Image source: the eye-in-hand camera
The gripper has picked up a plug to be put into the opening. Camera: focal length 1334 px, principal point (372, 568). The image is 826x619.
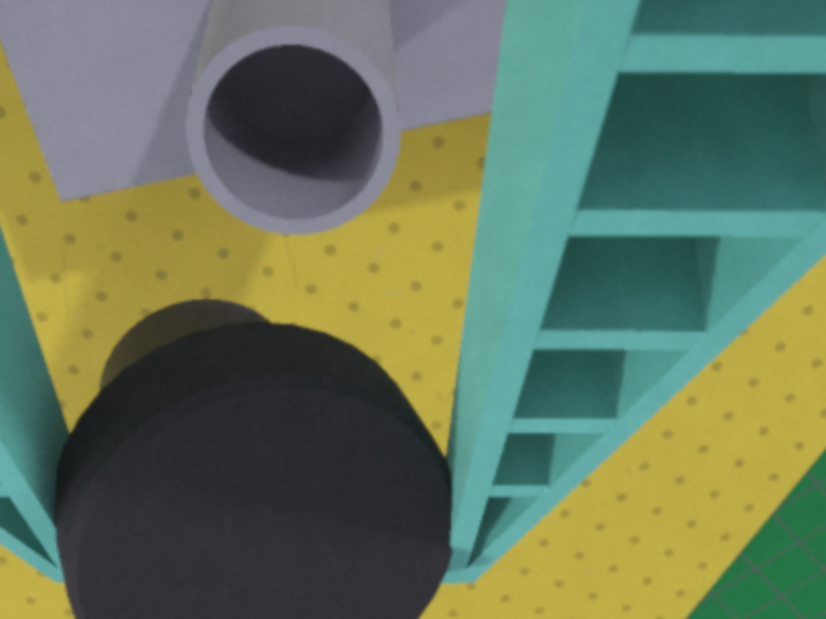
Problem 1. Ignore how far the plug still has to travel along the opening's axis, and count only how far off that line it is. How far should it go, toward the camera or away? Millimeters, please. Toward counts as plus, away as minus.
+2.7 mm

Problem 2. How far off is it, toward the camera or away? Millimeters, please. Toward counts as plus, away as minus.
-2.7 mm

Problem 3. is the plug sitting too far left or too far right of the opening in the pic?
too far left

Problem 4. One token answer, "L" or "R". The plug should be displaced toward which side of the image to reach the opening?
R

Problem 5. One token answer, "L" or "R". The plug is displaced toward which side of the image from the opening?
L

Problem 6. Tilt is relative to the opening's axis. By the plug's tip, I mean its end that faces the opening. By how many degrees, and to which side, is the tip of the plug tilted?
15° to the left

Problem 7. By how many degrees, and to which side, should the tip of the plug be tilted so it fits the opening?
15° to the right

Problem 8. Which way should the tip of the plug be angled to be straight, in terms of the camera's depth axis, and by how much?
Toward the camera, 6°
